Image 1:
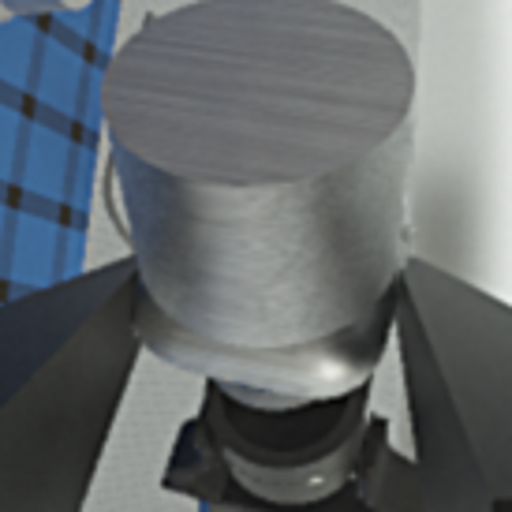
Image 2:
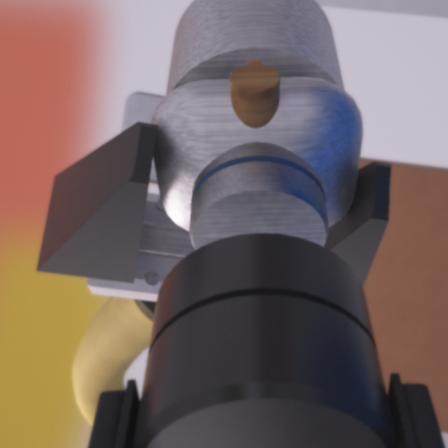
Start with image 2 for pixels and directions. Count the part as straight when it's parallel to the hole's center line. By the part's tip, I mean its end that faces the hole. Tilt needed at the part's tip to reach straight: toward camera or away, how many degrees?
Toward, 9°
